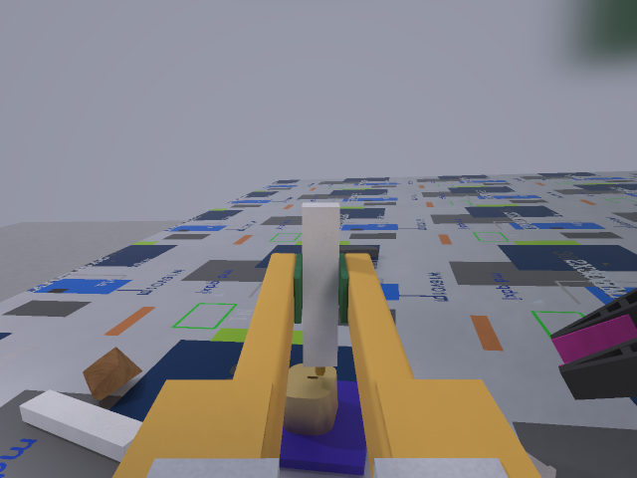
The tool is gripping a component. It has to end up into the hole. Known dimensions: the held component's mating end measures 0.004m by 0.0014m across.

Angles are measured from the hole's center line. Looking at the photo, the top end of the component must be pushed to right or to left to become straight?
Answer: left
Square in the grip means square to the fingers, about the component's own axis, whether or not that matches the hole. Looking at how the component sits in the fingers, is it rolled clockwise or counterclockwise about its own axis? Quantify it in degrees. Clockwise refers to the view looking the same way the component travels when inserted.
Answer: Hard to tell from this view: probably between 19.0° clockwise and 21.0° counterclockwise. I'd look again from closer, or from another side.
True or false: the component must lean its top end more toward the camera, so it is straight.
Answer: False
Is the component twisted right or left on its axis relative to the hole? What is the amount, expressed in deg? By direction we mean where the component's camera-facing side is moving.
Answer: Can't tell exactly from this view: probably between 1.0° left and 40.0° right. I'd look again from closer, or from another side.
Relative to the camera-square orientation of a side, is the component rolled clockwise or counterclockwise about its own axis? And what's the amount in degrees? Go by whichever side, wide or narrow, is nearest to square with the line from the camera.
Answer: Unclear from this view: probably between 33.0° clockwise and 8.0° counterclockwise. A closer look or another angle would help.
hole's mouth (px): [312, 377]
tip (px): [320, 375]
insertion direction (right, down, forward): [0.04, 0.97, 0.23]
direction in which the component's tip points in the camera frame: [0.00, 0.96, 0.28]
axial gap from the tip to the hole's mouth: 0.9 mm
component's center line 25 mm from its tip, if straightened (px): [317, 311]
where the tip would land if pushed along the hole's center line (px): [320, 377]
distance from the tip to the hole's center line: 2.8 mm
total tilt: 3.8°
